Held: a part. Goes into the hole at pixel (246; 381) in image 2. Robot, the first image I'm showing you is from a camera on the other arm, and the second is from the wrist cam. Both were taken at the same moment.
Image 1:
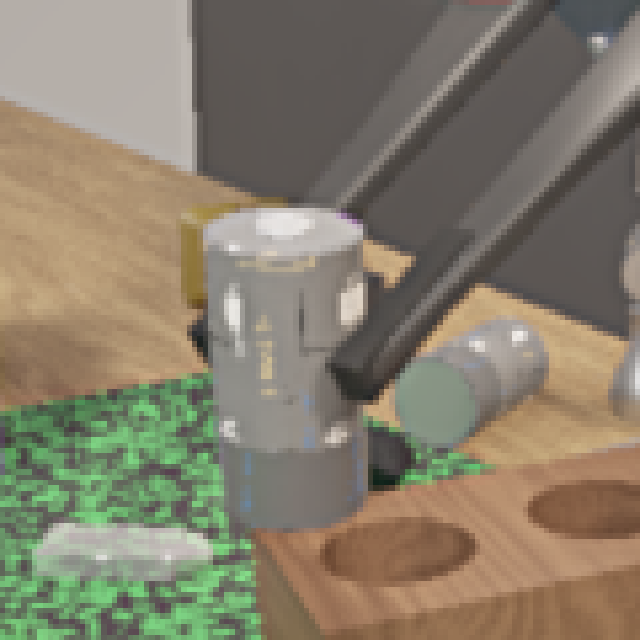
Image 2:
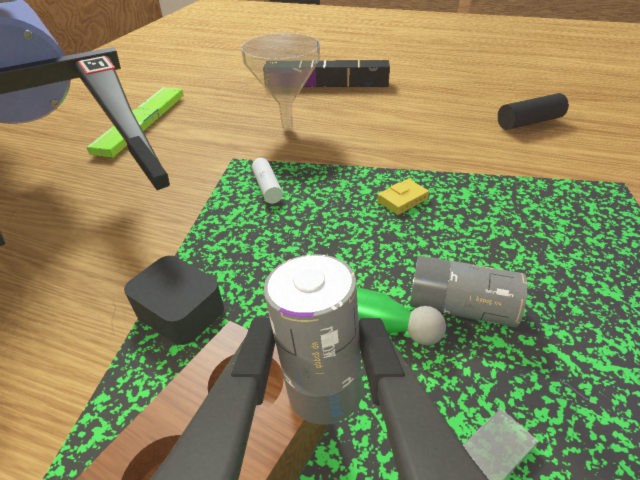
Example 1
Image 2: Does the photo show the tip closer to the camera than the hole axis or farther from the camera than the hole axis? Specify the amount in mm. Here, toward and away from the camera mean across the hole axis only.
Closer, 7.5 mm
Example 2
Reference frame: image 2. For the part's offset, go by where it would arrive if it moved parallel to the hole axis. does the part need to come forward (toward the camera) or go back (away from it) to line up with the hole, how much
back, 7.5 mm
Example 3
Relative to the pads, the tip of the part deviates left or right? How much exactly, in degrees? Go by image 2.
Right, 6°
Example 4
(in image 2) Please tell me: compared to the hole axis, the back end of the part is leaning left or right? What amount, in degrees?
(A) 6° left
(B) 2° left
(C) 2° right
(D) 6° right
A
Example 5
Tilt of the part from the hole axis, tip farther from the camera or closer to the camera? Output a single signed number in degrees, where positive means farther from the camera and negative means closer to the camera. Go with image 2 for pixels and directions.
-3
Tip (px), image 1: [295, 498]
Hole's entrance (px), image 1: [397, 550]
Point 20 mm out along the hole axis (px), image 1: [389, 438]
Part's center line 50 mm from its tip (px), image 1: [283, 229]
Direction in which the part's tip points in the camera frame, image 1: [-0.04, 0.88, 0.48]
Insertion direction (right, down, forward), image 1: [0.03, 0.92, 0.40]
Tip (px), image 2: [325, 390]
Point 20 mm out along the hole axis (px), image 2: [240, 345]
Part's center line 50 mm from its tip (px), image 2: [309, 281]
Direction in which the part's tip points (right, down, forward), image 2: [0.10, 0.81, 0.58]
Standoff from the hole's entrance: 1.5 mm
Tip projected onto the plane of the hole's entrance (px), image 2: [325, 392]
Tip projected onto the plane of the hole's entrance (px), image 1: [296, 505]
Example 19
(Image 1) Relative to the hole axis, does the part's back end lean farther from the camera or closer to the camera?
Closer
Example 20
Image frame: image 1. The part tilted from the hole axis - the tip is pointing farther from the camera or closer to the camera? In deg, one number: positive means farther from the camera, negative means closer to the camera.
6
